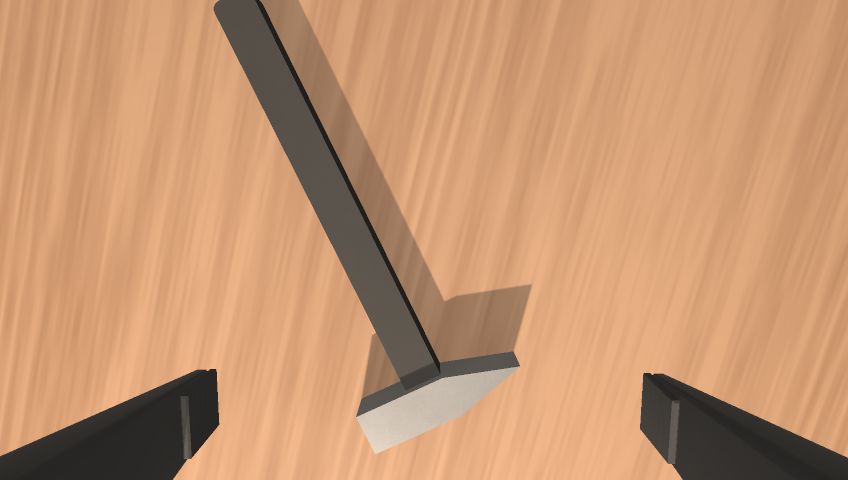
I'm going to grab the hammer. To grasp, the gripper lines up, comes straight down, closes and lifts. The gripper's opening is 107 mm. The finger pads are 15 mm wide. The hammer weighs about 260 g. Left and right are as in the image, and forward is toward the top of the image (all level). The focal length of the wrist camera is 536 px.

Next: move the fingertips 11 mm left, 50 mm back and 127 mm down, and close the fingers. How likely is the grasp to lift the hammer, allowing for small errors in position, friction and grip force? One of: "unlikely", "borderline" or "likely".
likely
